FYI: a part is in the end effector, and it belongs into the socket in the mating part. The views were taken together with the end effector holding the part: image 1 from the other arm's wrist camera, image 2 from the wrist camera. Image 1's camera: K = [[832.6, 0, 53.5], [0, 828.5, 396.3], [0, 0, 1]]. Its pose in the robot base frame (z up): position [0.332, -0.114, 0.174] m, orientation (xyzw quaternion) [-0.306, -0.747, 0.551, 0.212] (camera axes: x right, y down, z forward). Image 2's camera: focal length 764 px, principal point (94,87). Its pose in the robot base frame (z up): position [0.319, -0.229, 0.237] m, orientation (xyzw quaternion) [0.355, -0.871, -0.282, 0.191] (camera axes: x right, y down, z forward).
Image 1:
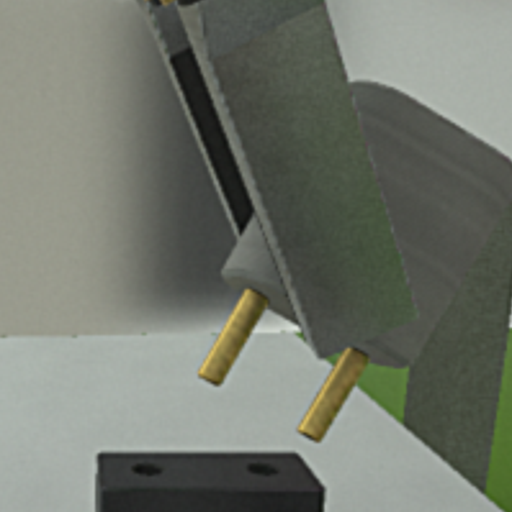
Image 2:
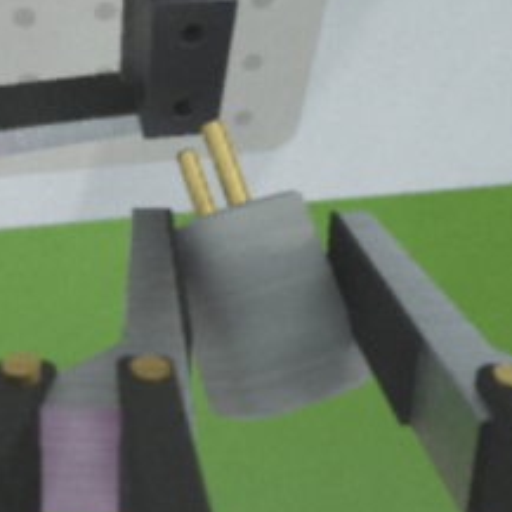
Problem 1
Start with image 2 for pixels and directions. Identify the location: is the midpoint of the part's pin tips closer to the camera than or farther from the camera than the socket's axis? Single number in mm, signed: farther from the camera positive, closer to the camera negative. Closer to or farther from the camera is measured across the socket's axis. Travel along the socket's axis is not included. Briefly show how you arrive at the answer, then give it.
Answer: Image 2: tip at (197,138), socket at (188,74)
Image 1: tip at (257,410), socket at (205,469)
Let g be the gap along the axis, d the offset away from image 2's camera, and s the offset to the right in image 2
s ≈ -2.5 mm
In image 2 it looks 12.4 mm out along the axis: 0.67 g + 0.74 d + 0.01 s = 12.4
In image 1 it looks 7.8 mm across the axis (right is positive): 0.86 d - 0.51 s = 7.8
Solving: g = 10.2 mm, d = 7.6 mm
So: +7.6

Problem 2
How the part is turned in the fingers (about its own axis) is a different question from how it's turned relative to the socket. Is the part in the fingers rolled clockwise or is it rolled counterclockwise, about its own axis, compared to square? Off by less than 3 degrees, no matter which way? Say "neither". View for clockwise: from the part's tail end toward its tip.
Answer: clockwise

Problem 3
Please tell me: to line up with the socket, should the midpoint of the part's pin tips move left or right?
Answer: right

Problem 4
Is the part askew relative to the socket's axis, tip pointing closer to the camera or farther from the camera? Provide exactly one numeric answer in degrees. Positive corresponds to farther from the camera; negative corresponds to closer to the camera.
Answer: -31
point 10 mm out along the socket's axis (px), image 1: (208,411)
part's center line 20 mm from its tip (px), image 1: (321,302)
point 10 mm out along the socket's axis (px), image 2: (200,107)
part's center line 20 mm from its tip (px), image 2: (231,236)
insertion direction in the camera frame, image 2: [-0.14, -0.64, 0.75]
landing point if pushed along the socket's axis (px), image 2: (185,103)
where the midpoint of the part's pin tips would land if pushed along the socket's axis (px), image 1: (253,468)

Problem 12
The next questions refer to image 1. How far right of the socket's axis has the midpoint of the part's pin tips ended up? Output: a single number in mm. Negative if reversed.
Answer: +7.7

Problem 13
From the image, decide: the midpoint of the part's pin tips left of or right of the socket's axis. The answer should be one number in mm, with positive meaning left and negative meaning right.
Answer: -7.7
